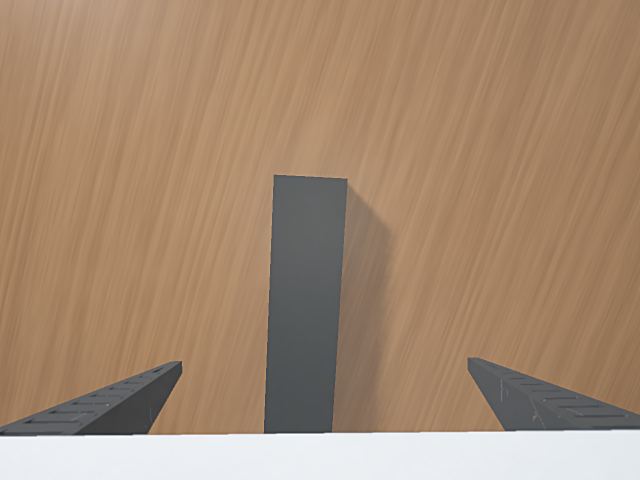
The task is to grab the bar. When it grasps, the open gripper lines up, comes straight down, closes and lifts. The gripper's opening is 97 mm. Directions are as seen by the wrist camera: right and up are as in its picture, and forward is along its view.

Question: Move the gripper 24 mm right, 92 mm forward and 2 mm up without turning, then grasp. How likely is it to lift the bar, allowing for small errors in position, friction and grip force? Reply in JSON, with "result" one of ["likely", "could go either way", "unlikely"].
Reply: {"result": "unlikely"}

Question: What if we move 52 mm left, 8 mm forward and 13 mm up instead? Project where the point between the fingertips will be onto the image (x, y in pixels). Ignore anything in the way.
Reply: [180, 320]

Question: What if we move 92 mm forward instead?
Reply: [322, 311]

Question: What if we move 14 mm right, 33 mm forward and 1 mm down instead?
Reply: [355, 341]

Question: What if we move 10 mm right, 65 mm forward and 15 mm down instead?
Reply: [342, 349]

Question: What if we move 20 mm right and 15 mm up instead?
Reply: [382, 322]

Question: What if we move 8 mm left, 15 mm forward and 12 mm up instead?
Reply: [304, 320]

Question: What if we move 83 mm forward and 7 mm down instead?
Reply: [322, 327]

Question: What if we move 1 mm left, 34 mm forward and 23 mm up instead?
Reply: [321, 285]
